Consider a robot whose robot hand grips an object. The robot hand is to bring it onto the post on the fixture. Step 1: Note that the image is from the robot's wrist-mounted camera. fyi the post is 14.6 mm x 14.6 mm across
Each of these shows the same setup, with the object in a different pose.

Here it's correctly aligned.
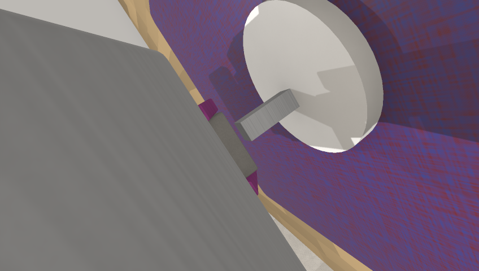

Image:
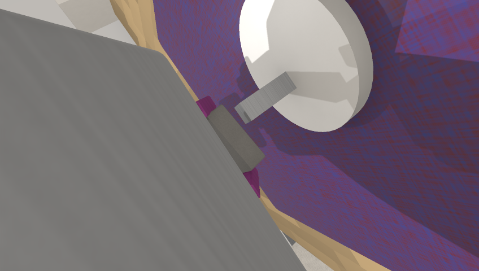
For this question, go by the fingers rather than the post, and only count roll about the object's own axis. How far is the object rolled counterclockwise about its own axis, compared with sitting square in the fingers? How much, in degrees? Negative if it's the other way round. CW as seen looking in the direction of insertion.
11
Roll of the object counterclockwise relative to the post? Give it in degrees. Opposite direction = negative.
3
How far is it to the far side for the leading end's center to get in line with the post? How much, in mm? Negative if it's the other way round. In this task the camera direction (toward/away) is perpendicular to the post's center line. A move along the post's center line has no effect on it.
3
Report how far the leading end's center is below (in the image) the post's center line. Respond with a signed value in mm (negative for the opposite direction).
10
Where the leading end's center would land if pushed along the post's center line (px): [251, 124]

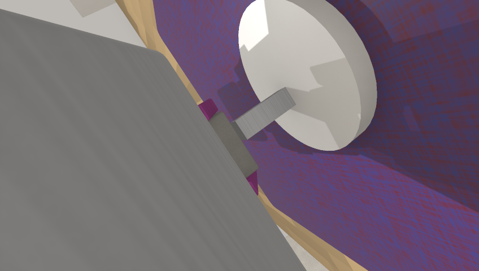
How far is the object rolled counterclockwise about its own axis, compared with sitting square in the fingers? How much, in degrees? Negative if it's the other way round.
0
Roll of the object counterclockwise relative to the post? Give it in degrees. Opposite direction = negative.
-5
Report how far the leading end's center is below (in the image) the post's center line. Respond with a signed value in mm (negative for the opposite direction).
2
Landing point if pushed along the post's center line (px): [240, 133]

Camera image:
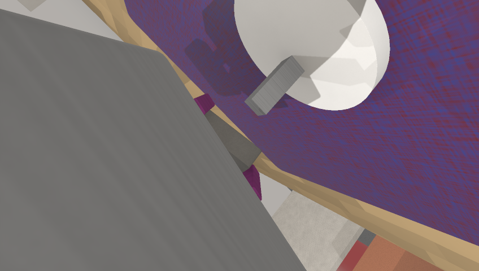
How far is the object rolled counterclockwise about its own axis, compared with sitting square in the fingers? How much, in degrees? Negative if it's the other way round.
20
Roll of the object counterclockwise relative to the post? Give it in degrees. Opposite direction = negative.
18
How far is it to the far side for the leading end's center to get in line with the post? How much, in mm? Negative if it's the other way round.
0
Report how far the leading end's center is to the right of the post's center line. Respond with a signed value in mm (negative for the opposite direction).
2
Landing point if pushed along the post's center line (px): [256, 109]

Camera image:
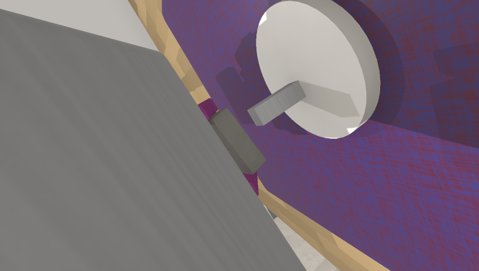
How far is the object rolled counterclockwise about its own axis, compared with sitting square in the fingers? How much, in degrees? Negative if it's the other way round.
0
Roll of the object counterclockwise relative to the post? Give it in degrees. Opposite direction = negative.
0
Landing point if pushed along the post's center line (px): [263, 117]

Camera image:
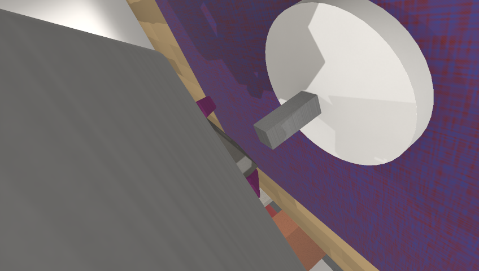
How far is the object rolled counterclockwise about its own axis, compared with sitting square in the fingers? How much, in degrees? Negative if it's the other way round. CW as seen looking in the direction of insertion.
-17
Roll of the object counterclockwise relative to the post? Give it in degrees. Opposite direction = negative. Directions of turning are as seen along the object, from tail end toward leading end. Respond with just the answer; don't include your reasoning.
6
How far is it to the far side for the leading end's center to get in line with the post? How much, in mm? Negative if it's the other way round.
-10
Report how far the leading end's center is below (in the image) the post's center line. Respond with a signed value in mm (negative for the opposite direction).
-14
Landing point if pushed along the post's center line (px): [247, 123]

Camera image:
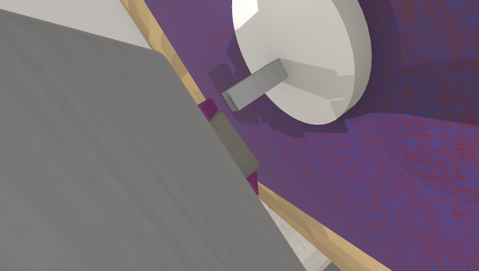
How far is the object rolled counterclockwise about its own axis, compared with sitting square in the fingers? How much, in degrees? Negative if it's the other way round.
0
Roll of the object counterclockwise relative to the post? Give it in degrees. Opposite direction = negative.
2
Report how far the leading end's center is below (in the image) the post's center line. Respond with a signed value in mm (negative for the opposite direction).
21
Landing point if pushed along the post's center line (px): [246, 128]

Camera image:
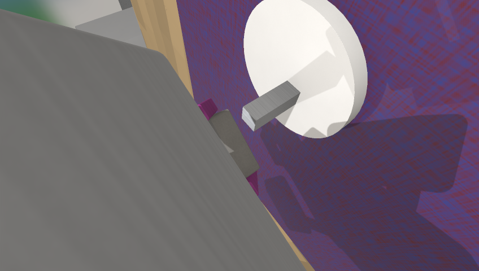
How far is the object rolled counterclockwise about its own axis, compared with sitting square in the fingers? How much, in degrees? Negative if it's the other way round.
0
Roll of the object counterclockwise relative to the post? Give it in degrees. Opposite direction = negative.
-34
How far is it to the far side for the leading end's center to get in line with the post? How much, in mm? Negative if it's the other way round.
4
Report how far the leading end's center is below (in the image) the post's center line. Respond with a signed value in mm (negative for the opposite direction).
6
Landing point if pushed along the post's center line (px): [255, 125]
